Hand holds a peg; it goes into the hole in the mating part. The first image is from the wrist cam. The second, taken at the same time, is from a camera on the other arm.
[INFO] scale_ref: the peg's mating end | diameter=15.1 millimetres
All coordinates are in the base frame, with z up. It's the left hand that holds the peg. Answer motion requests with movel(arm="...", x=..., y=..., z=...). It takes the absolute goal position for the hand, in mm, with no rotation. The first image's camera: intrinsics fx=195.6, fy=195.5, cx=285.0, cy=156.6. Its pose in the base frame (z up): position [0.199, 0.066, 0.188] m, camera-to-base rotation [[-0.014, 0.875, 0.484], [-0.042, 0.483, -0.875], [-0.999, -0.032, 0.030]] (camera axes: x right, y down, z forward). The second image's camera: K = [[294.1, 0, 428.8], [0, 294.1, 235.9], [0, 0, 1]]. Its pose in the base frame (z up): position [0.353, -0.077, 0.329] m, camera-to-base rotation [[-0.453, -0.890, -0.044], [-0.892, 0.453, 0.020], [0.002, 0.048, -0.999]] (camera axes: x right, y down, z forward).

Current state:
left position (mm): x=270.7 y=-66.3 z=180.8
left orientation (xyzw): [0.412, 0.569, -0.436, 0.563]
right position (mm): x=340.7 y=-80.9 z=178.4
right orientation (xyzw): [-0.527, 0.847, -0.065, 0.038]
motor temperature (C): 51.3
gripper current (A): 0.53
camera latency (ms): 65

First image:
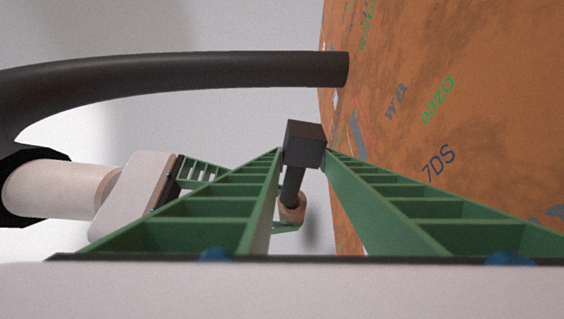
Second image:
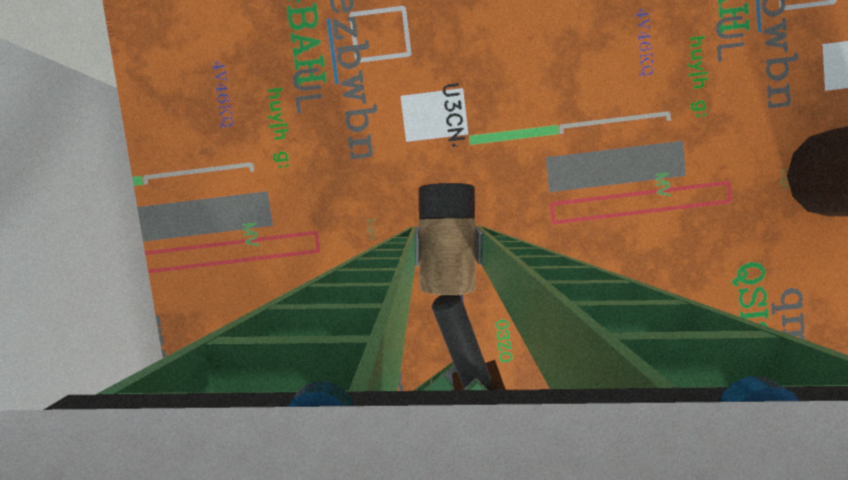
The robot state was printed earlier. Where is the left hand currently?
x=270.7 y=-66.3 z=180.8
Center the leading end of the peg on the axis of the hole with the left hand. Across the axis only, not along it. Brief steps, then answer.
Now at x=270.7 y=-66.3 z=180.8
Move by x=-0.7 y=-1.4 z=-4.1
x: 270.7 - 0.7 = 270.0
y: -66.3 - 1.4 = -67.7
z: 180.8 - 4.1 = 176.7
Final answer: movel(arm="left", x=270.0, y=-67.7, z=176.7)
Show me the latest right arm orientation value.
[-0.527, 0.847, -0.065, 0.038]
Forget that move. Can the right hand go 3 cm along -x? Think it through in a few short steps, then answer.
Now at x=340.7 y=-80.9 z=178.4
Move by x=-30.0 y=0.0 z=0.0
x: 340.7 - 30.0 = 310.7
y: -80.9 + 0.0 = -80.9
z: 178.4 + 0.0 = 178.4
Final answer: movel(arm="right", x=310.7, y=-80.9, z=178.4)
